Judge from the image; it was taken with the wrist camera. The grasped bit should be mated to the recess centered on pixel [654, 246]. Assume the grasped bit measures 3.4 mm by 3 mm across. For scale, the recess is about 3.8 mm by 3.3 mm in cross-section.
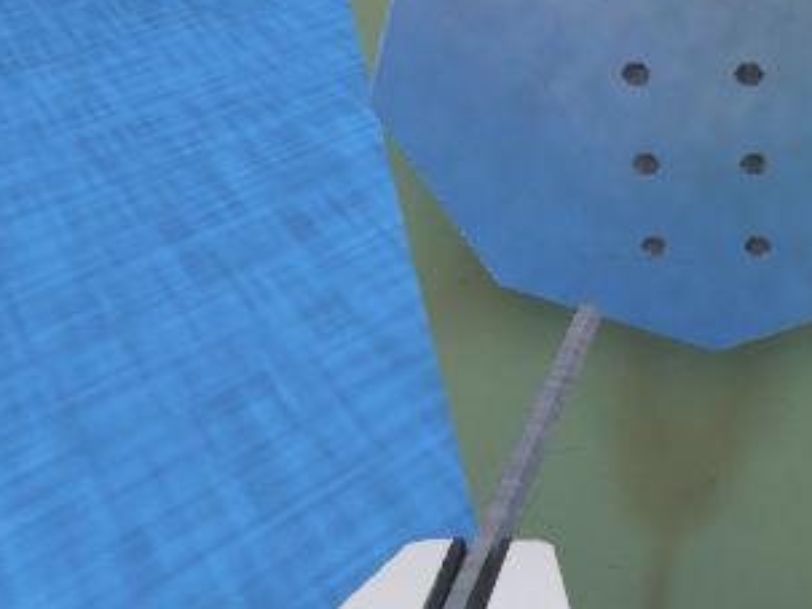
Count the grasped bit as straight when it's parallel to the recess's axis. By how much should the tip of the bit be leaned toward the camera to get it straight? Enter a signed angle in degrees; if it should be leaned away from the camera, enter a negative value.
8°
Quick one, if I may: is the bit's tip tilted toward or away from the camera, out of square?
Away
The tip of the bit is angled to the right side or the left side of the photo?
It is angled to the right side.
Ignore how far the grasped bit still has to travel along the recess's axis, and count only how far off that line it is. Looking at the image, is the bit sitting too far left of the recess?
Yes
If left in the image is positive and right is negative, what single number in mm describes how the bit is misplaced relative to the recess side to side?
+5.7 mm
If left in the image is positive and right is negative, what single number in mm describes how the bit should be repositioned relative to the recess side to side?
-5.7 mm
